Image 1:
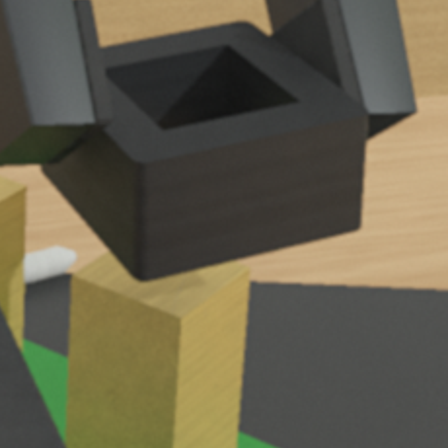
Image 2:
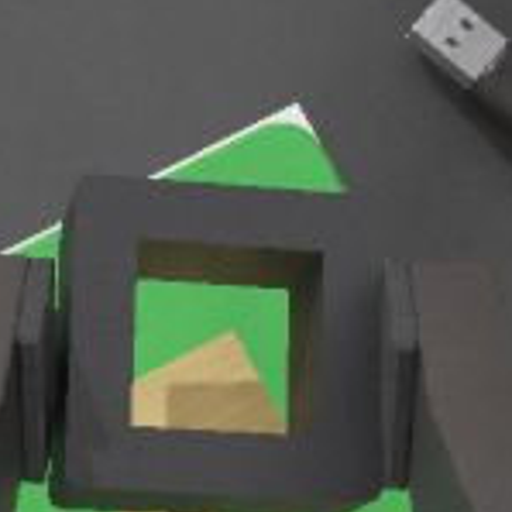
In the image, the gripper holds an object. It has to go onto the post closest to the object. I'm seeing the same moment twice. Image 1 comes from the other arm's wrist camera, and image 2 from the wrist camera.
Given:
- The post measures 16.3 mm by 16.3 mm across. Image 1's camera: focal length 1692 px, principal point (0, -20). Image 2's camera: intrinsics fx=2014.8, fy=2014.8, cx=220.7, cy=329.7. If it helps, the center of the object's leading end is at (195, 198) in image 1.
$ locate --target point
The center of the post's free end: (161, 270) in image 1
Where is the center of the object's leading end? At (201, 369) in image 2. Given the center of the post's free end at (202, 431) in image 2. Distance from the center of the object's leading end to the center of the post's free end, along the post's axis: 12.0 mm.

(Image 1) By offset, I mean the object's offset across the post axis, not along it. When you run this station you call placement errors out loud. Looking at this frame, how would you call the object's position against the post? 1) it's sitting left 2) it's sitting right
2
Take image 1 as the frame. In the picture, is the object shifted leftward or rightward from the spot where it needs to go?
It's shifted rightward.
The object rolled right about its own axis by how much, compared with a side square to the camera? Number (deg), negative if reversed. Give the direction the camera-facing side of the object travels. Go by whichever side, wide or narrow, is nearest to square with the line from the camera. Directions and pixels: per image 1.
28
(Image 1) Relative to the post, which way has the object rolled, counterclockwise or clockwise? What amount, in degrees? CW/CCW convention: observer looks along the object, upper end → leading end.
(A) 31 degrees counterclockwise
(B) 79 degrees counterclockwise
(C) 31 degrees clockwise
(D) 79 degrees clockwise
C
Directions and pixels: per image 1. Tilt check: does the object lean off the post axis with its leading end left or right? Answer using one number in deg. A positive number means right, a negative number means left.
2
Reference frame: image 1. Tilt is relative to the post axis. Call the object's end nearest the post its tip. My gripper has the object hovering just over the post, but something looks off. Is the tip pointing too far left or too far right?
Too far right.
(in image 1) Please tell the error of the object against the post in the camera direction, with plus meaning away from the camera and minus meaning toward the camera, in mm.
-3 mm
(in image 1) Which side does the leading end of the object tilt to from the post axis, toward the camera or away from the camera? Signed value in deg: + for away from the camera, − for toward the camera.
3
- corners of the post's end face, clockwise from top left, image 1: (71, 274), (143, 228), (250, 267), (181, 318)
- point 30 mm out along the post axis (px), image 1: (174, 50)
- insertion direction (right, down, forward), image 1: [-0.02, 0.94, 0.33]
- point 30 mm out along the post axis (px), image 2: (238, 385)
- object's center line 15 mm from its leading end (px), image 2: (228, 338)
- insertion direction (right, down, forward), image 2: [-0.12, 0.19, 0.97]
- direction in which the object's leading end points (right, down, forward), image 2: [-0.18, 0.21, 0.96]
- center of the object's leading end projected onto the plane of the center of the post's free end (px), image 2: (188, 388)
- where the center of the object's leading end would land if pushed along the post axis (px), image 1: (189, 285)
